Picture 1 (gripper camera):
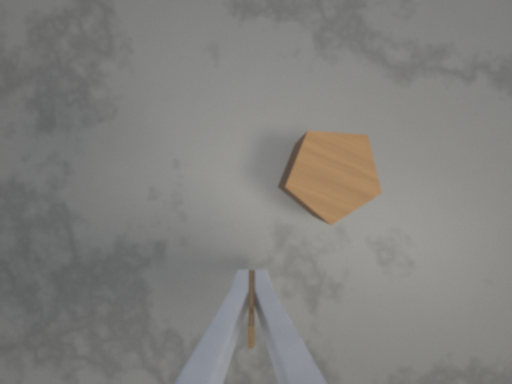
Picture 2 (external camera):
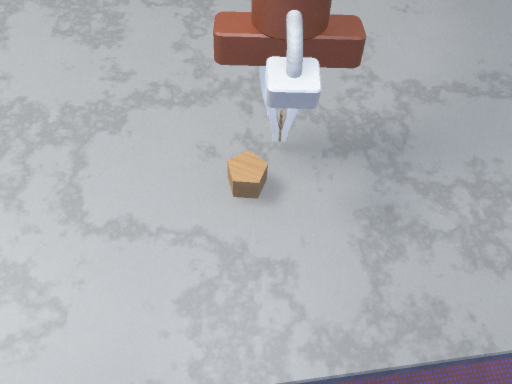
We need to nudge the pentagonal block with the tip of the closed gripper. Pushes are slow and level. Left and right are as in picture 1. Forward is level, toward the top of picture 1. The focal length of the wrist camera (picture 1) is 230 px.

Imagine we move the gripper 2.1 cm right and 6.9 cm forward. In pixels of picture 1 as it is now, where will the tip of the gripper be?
(291, 149)

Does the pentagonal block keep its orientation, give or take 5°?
No
